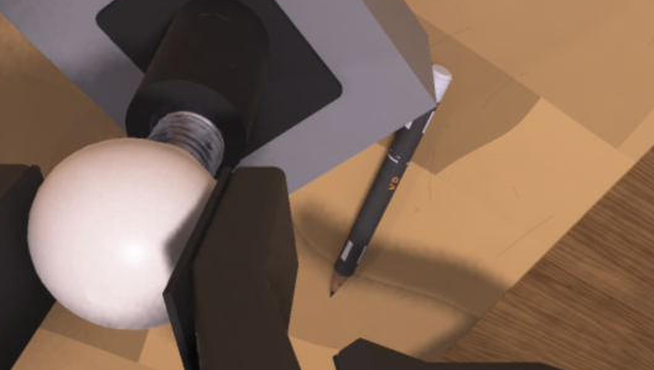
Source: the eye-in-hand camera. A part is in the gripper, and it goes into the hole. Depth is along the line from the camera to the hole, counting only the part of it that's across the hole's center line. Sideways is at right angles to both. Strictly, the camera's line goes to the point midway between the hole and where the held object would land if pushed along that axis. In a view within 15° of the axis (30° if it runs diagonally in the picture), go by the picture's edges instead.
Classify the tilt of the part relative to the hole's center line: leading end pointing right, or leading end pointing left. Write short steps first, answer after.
Leading end at (190, 141)
30 mm back along its center line: (140, 226)
If it were straight, that would be at (157, 232)
The difference has a component of 18.4 px left
At about 6.34 px/mm, that's 18.4 / 6.34 = 2.9 mm
Its tail end leans asin(2.9 / 30) = 6° that way, so its leading end points right
So: right

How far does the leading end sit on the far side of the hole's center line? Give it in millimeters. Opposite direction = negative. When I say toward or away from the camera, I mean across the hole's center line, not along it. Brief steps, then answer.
Leading end at (190, 141), hole at (186, 133)
Gap along the axis ≈ 7.6 mm
Pushed straight in, it lands at (197, 122)
Its miss has a component of 14.6 px towards the camera
Scale that way ≈ 4.08 px/mm
Offset = 14.6 / 4.08 = 3.6 mm
So: -3.6
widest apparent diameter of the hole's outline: 76 px
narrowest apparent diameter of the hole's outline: 60 px
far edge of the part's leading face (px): (181, 166)
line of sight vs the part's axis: 34°
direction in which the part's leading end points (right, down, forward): [0.03, -0.61, 0.79]
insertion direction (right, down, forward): [-0.06, -0.64, 0.76]
